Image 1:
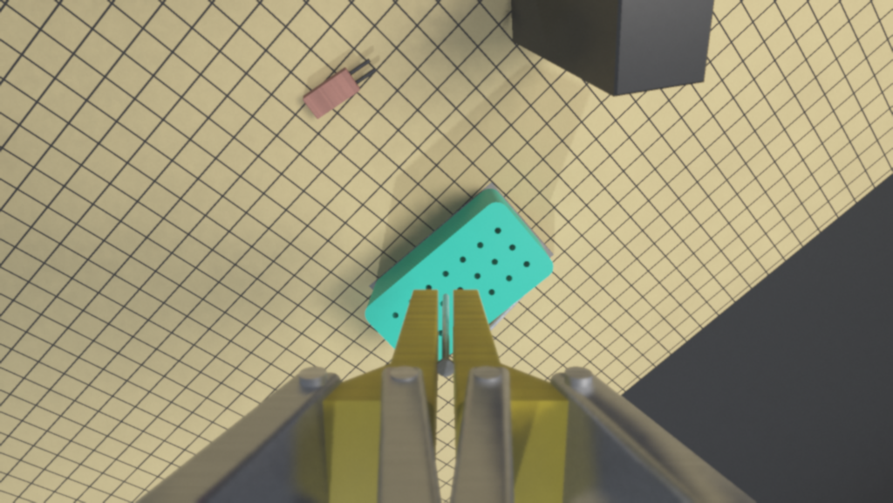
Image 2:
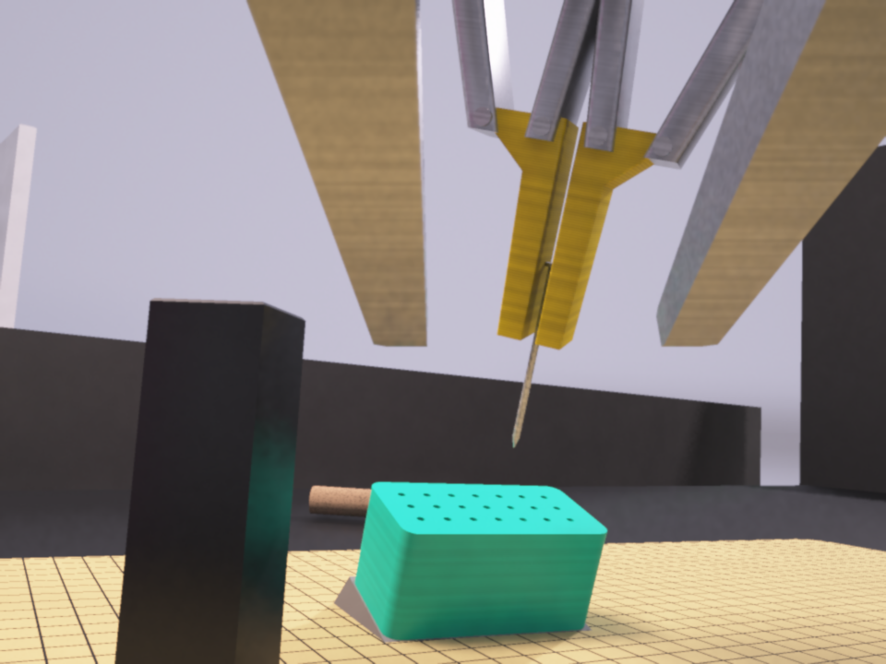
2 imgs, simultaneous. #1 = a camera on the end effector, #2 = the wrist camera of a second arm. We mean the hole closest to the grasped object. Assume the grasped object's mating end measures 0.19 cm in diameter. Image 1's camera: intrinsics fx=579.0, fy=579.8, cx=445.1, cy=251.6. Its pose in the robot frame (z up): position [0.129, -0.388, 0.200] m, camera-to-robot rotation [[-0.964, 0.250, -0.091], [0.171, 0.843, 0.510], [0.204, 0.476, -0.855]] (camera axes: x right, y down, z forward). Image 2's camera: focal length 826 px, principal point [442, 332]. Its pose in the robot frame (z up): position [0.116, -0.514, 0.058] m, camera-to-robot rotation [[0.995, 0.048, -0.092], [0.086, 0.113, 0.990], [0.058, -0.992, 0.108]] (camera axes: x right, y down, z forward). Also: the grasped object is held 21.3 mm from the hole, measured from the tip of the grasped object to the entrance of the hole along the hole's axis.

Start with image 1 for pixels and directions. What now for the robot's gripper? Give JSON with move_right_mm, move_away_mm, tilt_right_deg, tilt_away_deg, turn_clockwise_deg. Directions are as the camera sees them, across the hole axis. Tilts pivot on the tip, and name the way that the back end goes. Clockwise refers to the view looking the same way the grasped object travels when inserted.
{"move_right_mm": 0.0, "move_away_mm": 0.2, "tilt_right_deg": 0, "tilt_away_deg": 0, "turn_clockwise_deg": 0}
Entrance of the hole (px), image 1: [445, 273]
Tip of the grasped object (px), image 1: [445, 293]
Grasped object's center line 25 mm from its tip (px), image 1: [445, 324]
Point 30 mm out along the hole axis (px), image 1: [445, 303]
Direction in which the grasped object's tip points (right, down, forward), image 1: [0.00, -0.26, 0.97]
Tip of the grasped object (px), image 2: [513, 447]
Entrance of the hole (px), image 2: [498, 519]
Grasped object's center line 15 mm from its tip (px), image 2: [524, 395]
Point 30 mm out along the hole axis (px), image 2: [520, 417]
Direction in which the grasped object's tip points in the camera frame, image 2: [-0.18, 0.97, 0.18]
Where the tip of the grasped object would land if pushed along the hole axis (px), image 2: [498, 519]
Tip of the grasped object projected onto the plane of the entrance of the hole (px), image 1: [445, 273]
